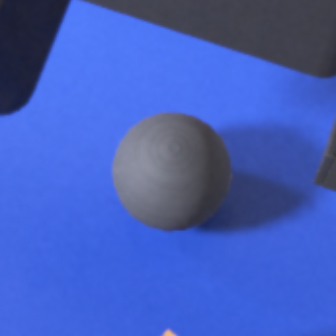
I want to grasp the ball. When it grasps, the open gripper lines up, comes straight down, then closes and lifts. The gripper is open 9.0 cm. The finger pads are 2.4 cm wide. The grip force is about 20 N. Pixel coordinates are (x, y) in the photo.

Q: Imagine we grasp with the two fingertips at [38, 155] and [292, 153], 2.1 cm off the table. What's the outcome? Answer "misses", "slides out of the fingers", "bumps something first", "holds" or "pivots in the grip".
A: holds
